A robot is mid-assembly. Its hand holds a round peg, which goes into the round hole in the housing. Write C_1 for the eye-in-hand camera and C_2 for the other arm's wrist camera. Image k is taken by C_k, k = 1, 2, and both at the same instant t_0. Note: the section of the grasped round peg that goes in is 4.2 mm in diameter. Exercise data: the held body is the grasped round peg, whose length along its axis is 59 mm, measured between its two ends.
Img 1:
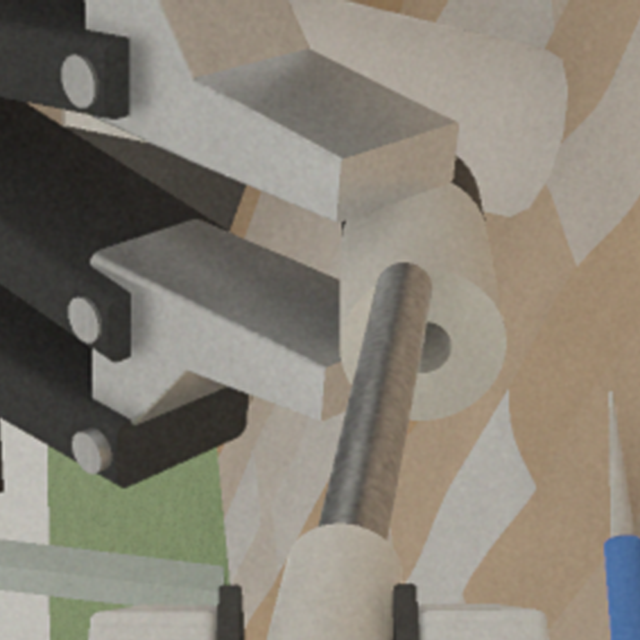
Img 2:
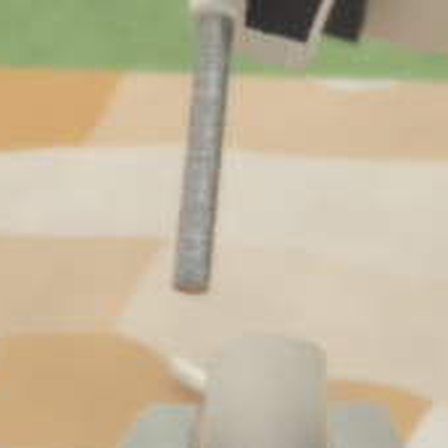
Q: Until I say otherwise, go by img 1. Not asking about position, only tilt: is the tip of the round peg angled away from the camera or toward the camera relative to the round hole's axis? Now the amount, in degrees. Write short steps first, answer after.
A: Tip at [404, 288]
30 mm back along its center line: [353, 527]
If it were straight, that would be at [419, 505]
The difference has a component of 19.2 px away from the camera
At about 14.47 px/mm, that's 19.2 / 14.47 = 1.3 mm
Its tail end leans asin(1.3 / 30) = 2° that way, so its tip points toward the camera
Final answer: Toward, 2°

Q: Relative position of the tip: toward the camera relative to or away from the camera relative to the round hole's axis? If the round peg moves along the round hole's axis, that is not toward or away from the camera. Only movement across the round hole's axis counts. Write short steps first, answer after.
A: Img 1: tip at [404, 288], round hole at [423, 347]
Img 2: tip at [190, 288], round hole at [266, 360]
Let g be the gap along the axis, d the offset away from img 1's camera, and s the offset to the right in img 1
s ≈ -1.1 mm
In img 1 it looks -4.4 mm out along the axis: 0.45 g + 0.89 d + 0.01 s = -4.4
In img 2 it looks 7.9 mm out along the axis: 0.9 g - 0.06 d - 0.42 s = 7.9
Solving: g = 7.7 mm, d = -8.8 mm
Final answer: Toward

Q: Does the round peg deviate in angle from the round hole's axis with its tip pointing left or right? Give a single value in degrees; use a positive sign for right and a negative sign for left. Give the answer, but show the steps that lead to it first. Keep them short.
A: Tip at [404, 288]
30 mm back along its center line: [353, 527]
If it were straight, that would be at [419, 505]
The difference has a component of 67.8 px left
At about 17.16 px/mm, that's 67.8 / 17.16 = 4.0 mm
Its tail end leans asin(4.0 / 30) = 8° that way, so its tip points right
Final answer: +8
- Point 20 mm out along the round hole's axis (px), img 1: [434, 475]
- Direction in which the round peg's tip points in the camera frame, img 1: [0.17, -0.63, 0.76]
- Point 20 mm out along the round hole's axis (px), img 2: [268, 206]
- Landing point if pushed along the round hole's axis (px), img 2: [188, 350]
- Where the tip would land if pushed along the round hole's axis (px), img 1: [401, 246]
